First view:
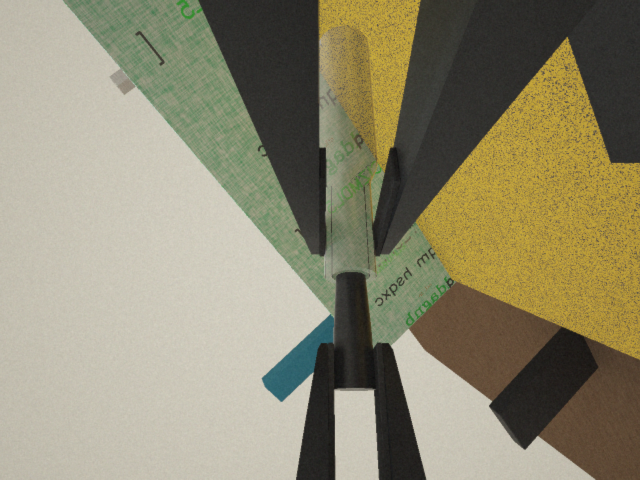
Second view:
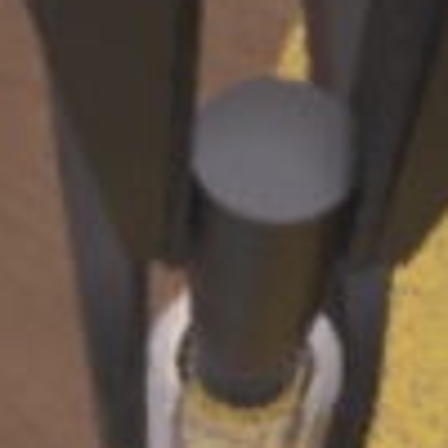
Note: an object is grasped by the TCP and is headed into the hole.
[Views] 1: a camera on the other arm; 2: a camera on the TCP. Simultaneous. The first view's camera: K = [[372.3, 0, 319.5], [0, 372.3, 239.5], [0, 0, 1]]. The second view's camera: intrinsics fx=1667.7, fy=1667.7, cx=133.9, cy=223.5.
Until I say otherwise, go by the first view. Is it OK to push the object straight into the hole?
Yes. It's lined up and straight, so guide it straight in.
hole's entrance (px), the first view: (350, 276)
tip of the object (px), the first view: (350, 277)
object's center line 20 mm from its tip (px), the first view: (352, 342)
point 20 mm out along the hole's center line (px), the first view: (352, 341)
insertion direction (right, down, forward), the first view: [0.00, -0.90, 0.43]
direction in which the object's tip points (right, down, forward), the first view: [0.00, -0.90, 0.43]
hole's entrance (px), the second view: (245, 360)
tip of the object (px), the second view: (245, 359)
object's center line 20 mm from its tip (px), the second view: (262, 241)
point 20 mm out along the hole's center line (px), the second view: (262, 242)
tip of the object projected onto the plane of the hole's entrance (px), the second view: (245, 360)
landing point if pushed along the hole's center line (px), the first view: (350, 276)
